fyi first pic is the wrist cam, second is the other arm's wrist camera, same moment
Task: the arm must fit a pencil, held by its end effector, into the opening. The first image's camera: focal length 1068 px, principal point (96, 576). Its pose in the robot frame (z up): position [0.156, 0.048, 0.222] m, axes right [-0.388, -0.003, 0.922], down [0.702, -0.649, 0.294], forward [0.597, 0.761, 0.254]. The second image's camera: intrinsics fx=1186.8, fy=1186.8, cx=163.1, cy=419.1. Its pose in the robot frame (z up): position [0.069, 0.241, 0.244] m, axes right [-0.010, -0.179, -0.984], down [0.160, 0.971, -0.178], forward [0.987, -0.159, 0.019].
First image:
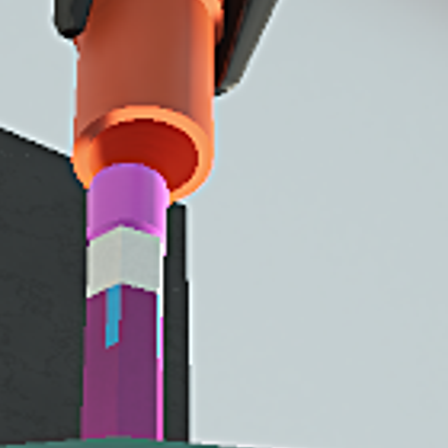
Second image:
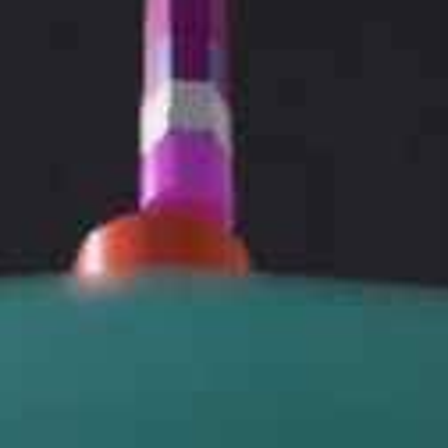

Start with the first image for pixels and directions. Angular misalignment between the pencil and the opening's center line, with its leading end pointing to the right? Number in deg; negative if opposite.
-0.4

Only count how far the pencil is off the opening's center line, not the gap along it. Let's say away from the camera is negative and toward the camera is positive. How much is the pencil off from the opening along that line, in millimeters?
+2.5 mm

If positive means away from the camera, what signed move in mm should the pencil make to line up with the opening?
+2.5 mm

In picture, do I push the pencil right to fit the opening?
Yes

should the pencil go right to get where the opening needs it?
yes

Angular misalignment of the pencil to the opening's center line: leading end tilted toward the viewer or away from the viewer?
away

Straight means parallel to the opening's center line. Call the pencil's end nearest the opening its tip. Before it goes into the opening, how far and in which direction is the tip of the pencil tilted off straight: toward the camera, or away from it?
1.7° away from the camera

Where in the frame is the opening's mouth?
(142, 160)

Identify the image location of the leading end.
(128, 186)

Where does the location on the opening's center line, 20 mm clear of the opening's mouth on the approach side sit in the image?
(139, 277)

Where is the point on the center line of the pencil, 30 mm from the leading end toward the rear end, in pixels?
(123, 371)

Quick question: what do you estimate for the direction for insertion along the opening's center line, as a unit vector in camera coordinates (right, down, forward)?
[0.04, -0.94, 0.35]

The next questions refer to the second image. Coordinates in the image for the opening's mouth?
(163, 274)

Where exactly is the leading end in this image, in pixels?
(187, 224)

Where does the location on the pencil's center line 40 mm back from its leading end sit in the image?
(186, 15)

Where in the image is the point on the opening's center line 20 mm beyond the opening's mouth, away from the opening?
(163, 159)

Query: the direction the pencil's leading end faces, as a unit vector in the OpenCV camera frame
[-0.01, 0.82, -0.58]

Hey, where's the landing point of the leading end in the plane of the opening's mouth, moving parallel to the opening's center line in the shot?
(188, 266)

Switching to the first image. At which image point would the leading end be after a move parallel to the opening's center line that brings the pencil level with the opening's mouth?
(129, 147)

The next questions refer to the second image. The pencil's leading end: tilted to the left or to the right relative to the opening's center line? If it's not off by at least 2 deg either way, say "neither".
neither
